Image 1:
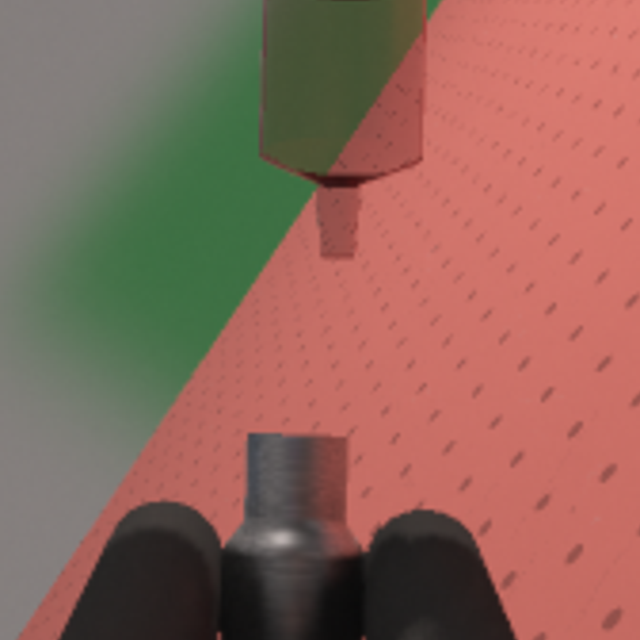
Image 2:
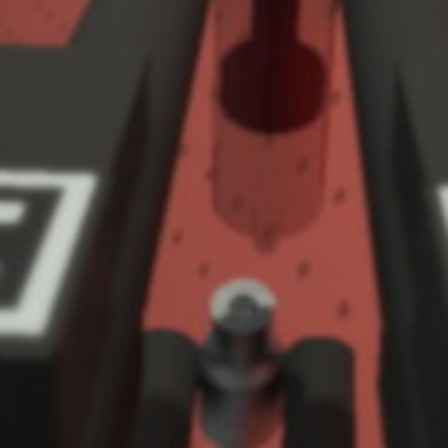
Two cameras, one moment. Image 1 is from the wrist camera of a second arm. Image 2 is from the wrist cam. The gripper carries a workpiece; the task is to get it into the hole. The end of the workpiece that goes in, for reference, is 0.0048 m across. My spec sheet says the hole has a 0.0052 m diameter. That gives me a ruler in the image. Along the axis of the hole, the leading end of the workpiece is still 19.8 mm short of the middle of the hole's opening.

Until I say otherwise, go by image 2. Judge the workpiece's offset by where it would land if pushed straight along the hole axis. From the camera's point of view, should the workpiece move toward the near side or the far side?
Toward the far side.
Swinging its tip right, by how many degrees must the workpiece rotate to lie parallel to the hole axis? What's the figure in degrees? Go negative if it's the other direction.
0
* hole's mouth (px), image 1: (297, 435)
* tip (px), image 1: (337, 256)
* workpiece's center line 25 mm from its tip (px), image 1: (344, 34)
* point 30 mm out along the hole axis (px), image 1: (306, 172)
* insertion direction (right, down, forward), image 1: [-0.03, 1.00, -0.06]
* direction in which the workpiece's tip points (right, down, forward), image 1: [-0.03, 1.00, -0.06]
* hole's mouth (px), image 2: (243, 305)
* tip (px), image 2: (265, 245)
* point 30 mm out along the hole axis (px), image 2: (246, 180)
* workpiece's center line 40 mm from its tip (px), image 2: (273, 56)
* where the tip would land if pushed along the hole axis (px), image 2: (262, 326)
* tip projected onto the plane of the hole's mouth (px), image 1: (331, 435)
